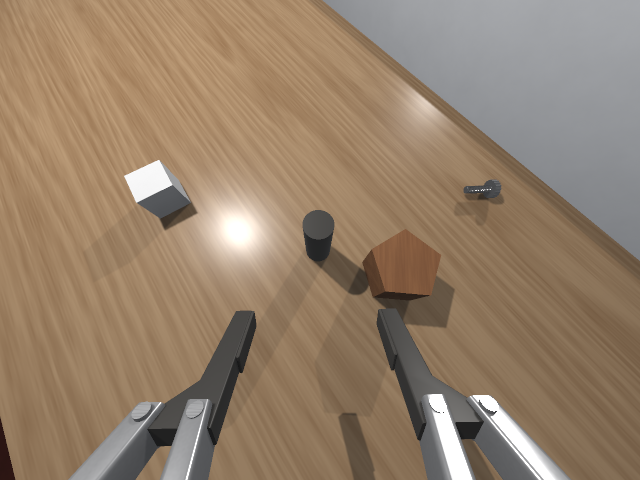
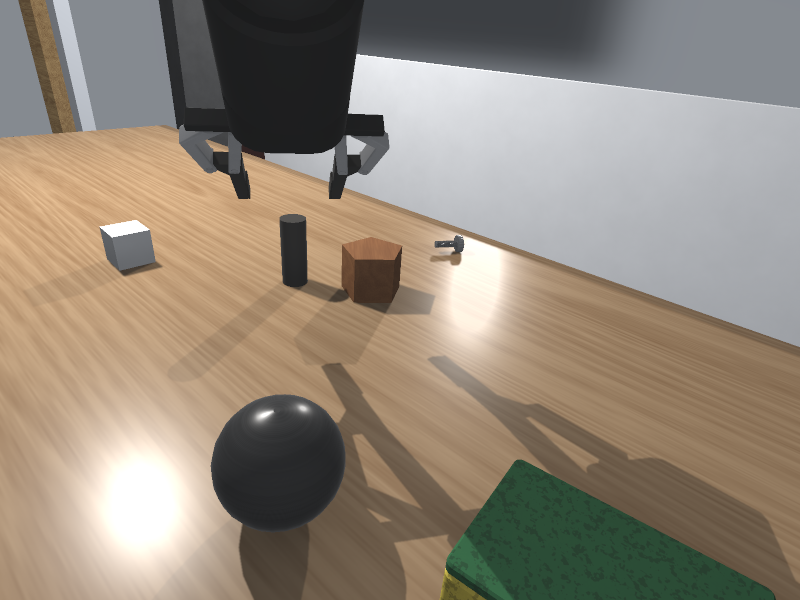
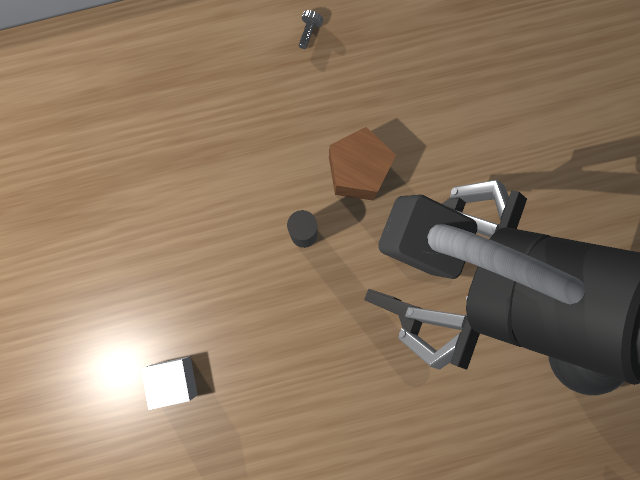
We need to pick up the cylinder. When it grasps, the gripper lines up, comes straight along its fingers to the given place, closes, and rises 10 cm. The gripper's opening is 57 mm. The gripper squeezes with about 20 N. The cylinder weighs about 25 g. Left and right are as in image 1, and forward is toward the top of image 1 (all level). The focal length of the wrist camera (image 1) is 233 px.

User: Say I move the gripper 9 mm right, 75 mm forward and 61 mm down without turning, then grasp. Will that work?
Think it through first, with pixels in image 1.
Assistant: Open fingertips: [293, 223] and [362, 223]
Their height above the table: 45 mm
Way in: clear.
The fingers overlap it by 28 mm from their tips.
Width at the pads: 25 mm
Once gripped, the pads press on it head-on.
Weight: about 25 g
Center of mass: [318, 239]
The pads can hold that.
Answer: Yes.

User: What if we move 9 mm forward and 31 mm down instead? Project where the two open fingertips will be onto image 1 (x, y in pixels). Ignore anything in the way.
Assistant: [269, 304] and [363, 303]

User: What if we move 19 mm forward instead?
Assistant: [259, 278] and [374, 276]
